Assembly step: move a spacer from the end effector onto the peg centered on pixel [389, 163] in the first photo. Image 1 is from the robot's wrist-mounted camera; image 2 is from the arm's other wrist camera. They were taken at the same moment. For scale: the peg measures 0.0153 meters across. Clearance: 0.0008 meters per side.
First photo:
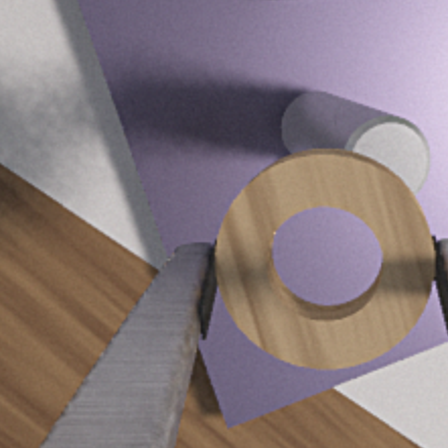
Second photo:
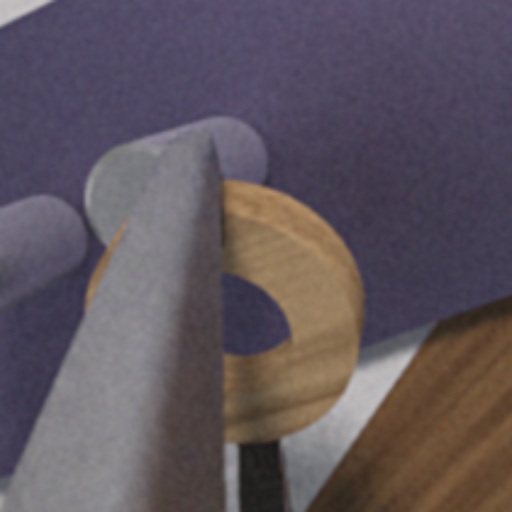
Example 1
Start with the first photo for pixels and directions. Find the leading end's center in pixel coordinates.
(327, 251)
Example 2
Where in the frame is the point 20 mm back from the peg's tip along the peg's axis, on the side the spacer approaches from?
(437, 188)
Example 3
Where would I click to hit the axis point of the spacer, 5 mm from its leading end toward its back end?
(325, 259)
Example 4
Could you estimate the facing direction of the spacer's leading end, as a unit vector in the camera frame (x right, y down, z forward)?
[0.05, -0.20, 0.98]
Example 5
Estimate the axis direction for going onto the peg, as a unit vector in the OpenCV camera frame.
[-0.27, -0.23, 0.94]
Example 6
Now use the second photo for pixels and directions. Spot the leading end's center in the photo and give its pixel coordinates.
(232, 298)
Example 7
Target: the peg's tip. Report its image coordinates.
(139, 203)
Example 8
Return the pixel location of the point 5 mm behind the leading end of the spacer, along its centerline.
(224, 320)
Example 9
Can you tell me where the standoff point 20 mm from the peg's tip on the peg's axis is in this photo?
(83, 230)
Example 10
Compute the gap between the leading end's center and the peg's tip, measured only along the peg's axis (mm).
6.1
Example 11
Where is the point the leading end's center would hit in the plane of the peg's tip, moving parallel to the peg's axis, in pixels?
(243, 286)
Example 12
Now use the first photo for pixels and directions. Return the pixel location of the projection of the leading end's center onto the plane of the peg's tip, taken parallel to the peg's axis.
(317, 241)
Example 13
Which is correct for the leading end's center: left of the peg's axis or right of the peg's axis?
left
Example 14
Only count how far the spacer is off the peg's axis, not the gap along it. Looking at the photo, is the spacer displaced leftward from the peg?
Yes
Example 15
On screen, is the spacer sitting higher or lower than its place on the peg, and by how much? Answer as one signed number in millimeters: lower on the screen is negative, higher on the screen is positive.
-12.0 mm
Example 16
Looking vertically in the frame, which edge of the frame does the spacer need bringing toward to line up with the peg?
The top edge
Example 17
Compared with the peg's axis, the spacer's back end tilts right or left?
left
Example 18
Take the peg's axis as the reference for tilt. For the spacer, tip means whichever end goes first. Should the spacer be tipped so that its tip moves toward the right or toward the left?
Its tip should move toward the left.
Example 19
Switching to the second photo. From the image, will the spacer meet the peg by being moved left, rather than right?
Yes
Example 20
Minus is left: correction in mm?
-13.5 mm
